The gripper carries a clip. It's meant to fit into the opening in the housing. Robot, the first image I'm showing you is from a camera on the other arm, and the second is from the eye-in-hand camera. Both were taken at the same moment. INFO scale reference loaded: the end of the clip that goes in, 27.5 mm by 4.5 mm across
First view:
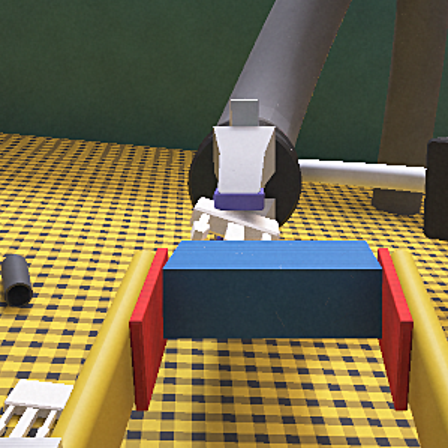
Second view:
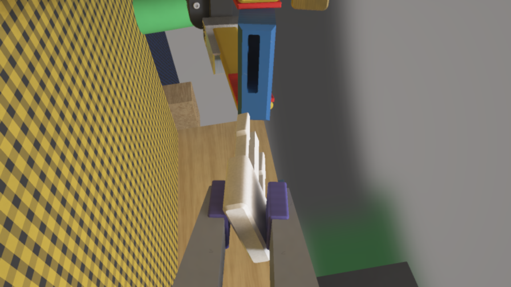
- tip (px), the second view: [251, 136]
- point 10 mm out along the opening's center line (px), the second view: [252, 76]
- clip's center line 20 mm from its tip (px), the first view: [234, 234]
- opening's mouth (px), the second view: [253, 65]
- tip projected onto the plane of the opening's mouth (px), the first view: [224, 271]
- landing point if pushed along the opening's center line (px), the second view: [252, 103]
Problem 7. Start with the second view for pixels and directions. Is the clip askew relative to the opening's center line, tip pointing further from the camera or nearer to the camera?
nearer
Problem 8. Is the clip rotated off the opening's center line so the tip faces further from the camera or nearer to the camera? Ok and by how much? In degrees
2° nearer
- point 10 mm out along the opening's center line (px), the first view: [297, 262]
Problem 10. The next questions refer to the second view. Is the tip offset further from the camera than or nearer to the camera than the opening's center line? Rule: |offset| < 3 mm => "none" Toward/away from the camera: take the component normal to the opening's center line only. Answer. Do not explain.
further
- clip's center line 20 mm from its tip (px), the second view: [250, 170]
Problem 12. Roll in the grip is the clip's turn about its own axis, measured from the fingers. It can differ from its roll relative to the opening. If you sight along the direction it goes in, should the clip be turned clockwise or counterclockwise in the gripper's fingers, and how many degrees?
Clockwise, 18 degrees
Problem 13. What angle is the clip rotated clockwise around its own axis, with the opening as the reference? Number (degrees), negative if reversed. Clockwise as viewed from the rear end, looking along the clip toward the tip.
-18
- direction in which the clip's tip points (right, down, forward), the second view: [0.01, -0.66, 0.75]
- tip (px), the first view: [231, 248]
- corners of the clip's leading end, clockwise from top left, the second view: [237, 114], [248, 112], [264, 156], [255, 158]
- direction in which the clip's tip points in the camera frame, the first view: [0.03, 0.08, -1.00]
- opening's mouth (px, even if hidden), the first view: [298, 272]
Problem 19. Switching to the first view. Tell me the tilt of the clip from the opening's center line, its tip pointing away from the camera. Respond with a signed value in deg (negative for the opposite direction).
0
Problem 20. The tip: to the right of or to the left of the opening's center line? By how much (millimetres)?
19 mm left
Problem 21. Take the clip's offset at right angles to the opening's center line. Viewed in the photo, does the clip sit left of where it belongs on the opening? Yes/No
Yes
